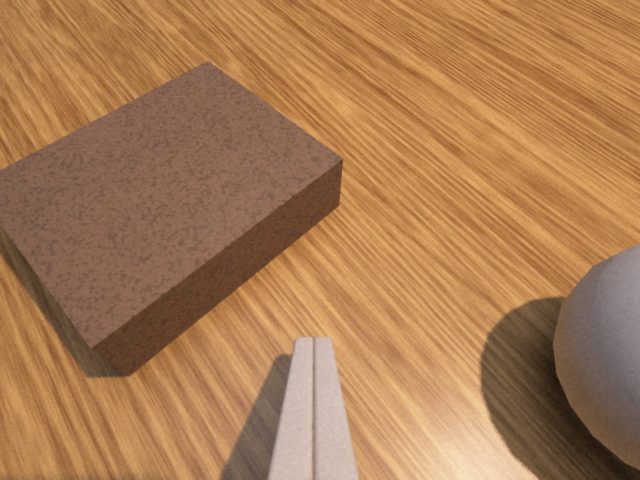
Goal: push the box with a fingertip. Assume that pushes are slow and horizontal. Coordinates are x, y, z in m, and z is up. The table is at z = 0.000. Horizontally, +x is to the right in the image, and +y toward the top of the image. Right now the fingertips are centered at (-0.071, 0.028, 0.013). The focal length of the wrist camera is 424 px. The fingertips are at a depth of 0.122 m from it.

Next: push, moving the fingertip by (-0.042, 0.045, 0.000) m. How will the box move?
It slides along with almost no turn.

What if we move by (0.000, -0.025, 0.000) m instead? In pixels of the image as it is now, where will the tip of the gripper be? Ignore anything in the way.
(312, 439)

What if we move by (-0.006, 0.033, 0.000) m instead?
(296, 246)

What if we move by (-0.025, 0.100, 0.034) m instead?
(243, 30)

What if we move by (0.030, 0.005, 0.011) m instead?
(421, 313)

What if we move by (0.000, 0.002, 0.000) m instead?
(313, 336)

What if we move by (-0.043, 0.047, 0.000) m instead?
(189, 211)

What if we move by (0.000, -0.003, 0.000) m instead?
(313, 355)
